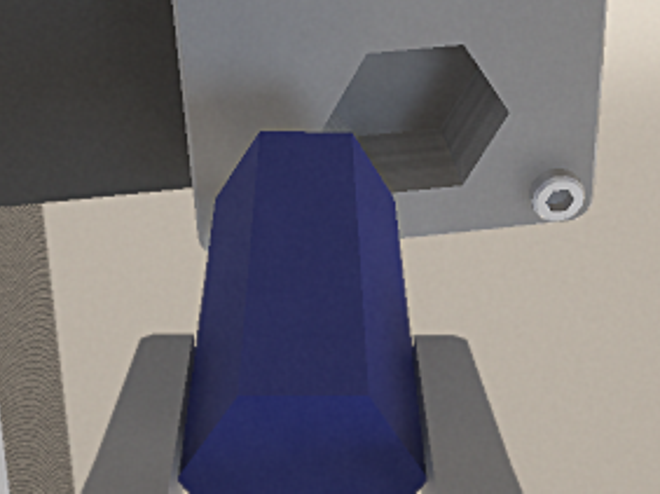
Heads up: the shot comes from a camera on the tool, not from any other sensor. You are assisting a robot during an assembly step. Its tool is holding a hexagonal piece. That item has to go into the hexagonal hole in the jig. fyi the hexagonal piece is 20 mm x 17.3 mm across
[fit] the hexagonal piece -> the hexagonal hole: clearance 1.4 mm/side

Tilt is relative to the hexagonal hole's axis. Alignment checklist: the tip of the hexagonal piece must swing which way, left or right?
left
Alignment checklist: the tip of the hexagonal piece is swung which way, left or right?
right
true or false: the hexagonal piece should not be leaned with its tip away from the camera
true
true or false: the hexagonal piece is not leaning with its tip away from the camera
false
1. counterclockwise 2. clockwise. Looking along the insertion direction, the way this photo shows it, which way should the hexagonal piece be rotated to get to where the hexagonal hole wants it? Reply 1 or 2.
1
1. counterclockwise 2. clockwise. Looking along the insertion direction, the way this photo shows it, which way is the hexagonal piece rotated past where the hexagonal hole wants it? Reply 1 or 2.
2
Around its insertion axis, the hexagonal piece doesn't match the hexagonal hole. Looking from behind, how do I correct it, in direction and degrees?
Counter-clockwise by 3°
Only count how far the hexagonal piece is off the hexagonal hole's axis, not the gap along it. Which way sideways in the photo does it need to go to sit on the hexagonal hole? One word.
right
